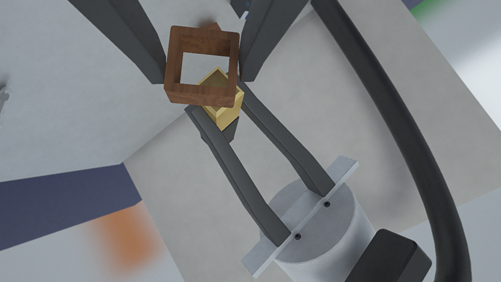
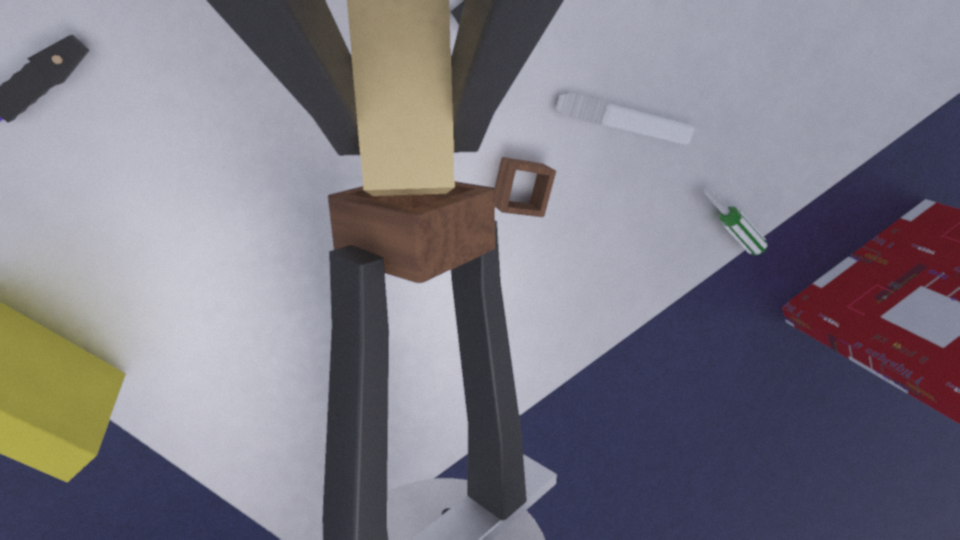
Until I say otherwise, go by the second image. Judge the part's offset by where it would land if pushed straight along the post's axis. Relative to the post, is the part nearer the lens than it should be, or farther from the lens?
Farther
